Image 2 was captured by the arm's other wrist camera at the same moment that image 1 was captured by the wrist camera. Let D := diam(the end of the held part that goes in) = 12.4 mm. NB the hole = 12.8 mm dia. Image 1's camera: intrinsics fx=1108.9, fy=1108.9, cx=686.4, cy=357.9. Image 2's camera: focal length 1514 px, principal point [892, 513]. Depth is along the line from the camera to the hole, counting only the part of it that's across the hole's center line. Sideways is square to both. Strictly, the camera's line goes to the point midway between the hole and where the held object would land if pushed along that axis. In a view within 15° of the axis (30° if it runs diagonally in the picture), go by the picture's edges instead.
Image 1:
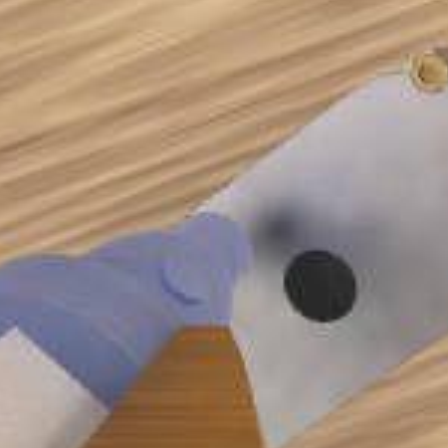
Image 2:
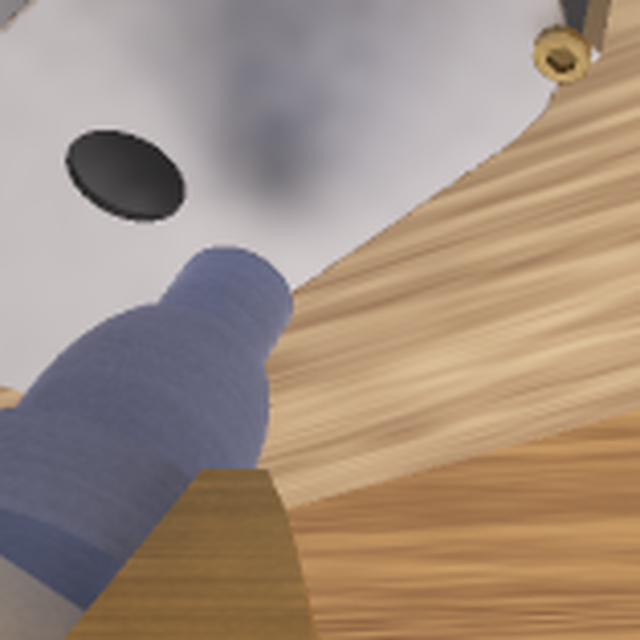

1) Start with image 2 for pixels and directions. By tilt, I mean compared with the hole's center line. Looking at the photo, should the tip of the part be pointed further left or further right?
It should be pointed further left.
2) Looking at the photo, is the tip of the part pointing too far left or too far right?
It's pointing too far right.
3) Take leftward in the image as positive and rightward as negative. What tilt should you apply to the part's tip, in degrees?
7°
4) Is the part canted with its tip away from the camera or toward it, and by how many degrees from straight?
Tip away from the camera, 6°
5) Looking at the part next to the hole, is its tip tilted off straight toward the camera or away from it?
Its tip is tilted off away from the camera.
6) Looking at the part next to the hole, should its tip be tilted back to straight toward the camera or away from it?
Its tip should be tilted back toward the camera.
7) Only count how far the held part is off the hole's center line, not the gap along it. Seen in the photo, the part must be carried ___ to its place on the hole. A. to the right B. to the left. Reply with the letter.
B
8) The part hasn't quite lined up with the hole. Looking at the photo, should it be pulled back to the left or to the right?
It should be pulled back to the left.
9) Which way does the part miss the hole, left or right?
right
